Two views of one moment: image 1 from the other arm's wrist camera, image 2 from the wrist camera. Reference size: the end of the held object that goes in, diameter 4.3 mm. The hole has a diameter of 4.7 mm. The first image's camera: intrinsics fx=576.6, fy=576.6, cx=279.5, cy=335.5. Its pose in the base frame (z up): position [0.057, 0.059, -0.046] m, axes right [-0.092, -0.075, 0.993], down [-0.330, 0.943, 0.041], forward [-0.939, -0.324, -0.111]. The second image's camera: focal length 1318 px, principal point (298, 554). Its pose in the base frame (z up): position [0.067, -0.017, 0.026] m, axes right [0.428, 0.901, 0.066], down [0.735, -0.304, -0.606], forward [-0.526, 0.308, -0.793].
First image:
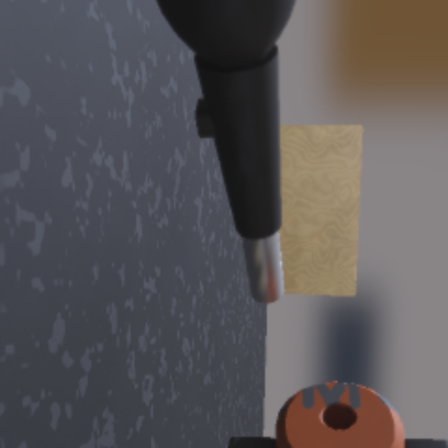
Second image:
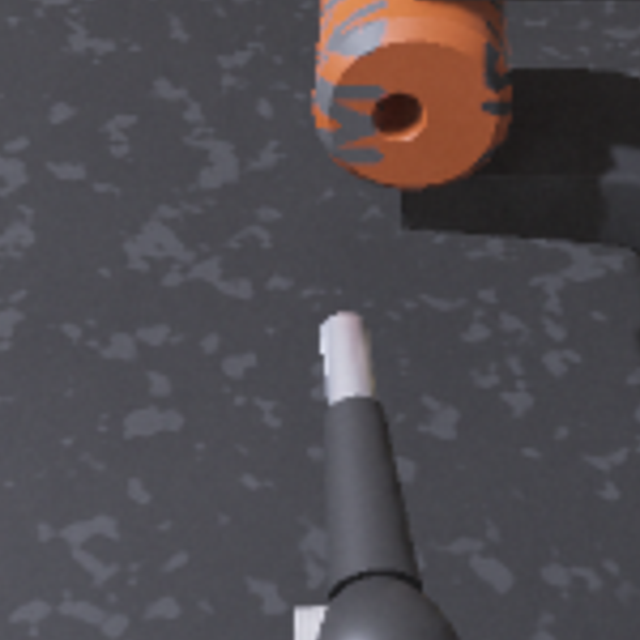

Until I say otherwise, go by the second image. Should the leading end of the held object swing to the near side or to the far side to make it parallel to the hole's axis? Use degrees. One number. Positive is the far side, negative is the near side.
3
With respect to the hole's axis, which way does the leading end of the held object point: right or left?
left
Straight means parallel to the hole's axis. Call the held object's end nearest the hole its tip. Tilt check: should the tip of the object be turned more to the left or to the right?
right
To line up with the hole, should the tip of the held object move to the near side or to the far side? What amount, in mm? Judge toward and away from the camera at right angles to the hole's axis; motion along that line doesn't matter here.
near side, 9.7 mm
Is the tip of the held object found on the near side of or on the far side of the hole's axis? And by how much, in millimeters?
far side, 9.7 mm
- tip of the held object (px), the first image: (267, 292)
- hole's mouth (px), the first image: (338, 416)
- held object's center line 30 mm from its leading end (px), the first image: (235, 47)
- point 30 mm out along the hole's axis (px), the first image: (352, 235)
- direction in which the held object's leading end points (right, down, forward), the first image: [0.08, 0.66, 0.75]
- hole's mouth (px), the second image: (398, 117)
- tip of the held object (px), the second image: (344, 329)
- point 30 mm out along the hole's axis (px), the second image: (395, 330)
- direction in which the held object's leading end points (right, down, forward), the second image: [-0.06, -0.81, 0.59]
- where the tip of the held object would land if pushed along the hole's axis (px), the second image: (350, 202)
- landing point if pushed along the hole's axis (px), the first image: (271, 393)
